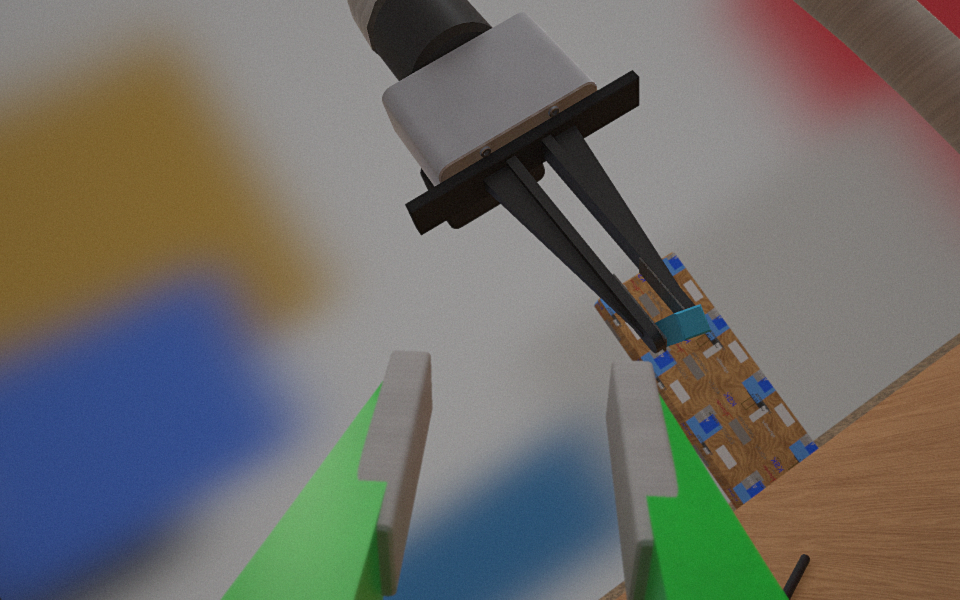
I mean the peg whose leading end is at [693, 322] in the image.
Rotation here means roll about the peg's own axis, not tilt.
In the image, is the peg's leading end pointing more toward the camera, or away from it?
toward
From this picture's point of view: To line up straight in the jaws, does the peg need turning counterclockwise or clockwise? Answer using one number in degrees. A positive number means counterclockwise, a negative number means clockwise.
12.4
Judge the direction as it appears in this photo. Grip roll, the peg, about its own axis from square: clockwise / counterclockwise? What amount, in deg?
12.4° clockwise
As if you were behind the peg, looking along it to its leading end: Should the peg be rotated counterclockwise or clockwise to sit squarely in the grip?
clockwise
